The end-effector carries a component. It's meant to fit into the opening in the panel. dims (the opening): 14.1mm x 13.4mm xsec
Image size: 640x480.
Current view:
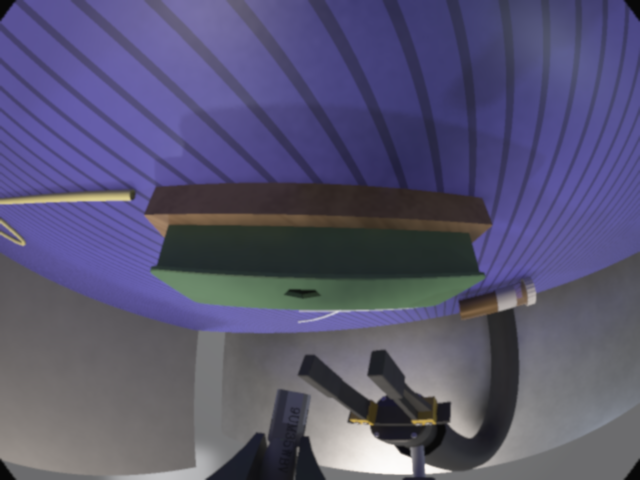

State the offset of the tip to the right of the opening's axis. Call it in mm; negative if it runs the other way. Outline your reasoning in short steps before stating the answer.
Tip at (293, 391), opening at (302, 293)
Gap along the axis ≈ 37.0 mm
Pushed straight in, it lands at (295, 303)
Its miss has a component of 6.5 px to the left
Scale that way ≈ 2.57 px/mm
Offset = 6.5 / 2.57 = 2.5 mm
Answer: -2.5
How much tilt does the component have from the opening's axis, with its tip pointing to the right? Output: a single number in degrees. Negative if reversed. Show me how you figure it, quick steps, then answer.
Tip at (293, 391)
30 mm back along its center line: (280, 461)
If it were straight, that would be at (293, 458)
The difference has a component of 12.8 px to the left
At about 2.61 px/mm, that's 12.8 / 2.61 = 4.9 mm
Its back end leans asin(4.9 / 30) = 9° that way, so its tip points to the right
Answer: 9
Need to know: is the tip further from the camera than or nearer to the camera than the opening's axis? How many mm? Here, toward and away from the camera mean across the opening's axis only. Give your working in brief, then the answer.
Tip at (293, 391), opening at (302, 293)
Gap along the axis ≈ 37.0 mm
Pushed straight in, it lands at (295, 303)
Its miss has a component of 9.4 px further from the camera
Scale that way ≈ 0.62 px/mm
Offset = 9.4 / 0.62 = 15.2 mm
Answer: Further, 15.2 mm
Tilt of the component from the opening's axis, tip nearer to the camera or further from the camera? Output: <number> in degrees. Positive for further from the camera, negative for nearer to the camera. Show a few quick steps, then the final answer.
Tip at (293, 391)
30 mm back along its center line: (280, 461)
If it were straight, that would be at (293, 458)
The difference has a component of 4.7 px nearer to the camera
At about 0.94 px/mm, that's 4.7 / 0.94 = 5.0 mm
Its back end leans asin(5.0 / 30) = 10° that way, so its tip points further from the camera
Answer: 10
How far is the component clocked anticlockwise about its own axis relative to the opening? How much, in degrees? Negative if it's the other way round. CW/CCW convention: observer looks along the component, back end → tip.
3
